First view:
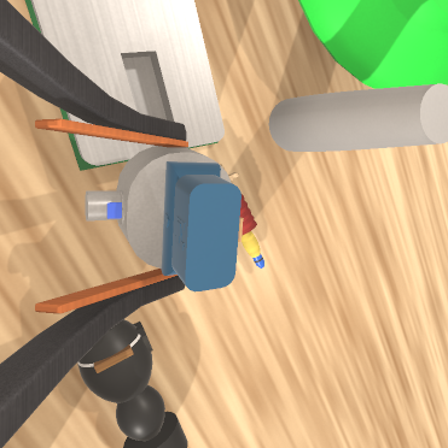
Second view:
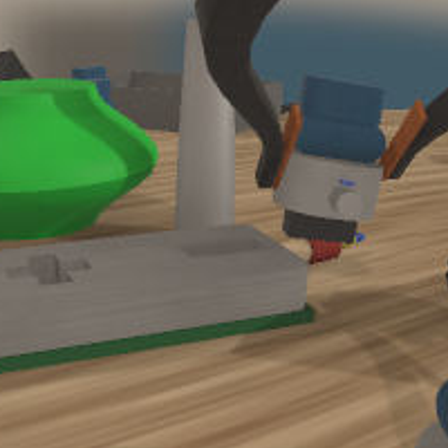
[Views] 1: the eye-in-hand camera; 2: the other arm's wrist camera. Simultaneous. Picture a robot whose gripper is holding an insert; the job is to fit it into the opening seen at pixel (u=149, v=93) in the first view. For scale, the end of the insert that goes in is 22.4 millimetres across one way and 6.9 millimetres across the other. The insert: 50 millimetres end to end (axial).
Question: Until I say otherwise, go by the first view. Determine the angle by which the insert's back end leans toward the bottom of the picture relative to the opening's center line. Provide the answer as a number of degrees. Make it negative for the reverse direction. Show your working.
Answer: Tip at (160, 192)
50 mm back along its center line: (213, 237)
If it were straight, that would be at (206, 213)
The difference has a component of 24.8 px toward the bottom of the picture
At about 4.36 px/mm, that's 24.8 / 4.36 = 5.7 mm
Its back end leans asin(5.7 / 50) = 7° that way, so its tip points toward the top of the picture
Final answer: 7
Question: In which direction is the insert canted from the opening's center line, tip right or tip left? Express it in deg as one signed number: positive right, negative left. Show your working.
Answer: Tip at (160, 192)
50 mm back along its center line: (213, 237)
If it were straight, that would be at (206, 213)
The difference has a component of 6.4 px right
At about 4.55 px/mm, that's 6.4 / 4.55 = 1.4 mm
Its back end leans asin(1.4 / 50) = 2° that way, so its tip points left
Final answer: -2
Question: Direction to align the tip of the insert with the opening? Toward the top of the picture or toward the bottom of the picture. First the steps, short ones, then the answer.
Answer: Tip at (160, 192), opening at (149, 93)
Gap along the axis ≈ 1.8 mm
Pushed straight in, it lands at (159, 191)
Its miss has a component of 97.8 px toward the bottom of the picture
Scale that way ≈ 3.13 px/mm
Offset = 97.8 / 3.13 = 31.2 mm
Final answer: Up
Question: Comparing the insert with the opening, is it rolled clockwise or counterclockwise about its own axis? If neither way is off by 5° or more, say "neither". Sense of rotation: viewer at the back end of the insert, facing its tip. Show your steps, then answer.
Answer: Across its tip, its midline runs from (159, 223) to (161, 159)
Matched to the opening, that would run from (168, 222) to (152, 160)
So it's rolled about 15° clockwise
Final answer: Clockwise
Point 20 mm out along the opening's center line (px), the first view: (163, 86)
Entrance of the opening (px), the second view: (223, 247)
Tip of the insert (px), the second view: (317, 237)
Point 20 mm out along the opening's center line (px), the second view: (225, 184)
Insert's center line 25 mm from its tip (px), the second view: (331, 161)
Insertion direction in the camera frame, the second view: [-0.01, 0.90, 0.43]
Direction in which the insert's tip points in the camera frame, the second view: [-0.11, 0.91, 0.39]
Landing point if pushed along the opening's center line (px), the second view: (316, 243)
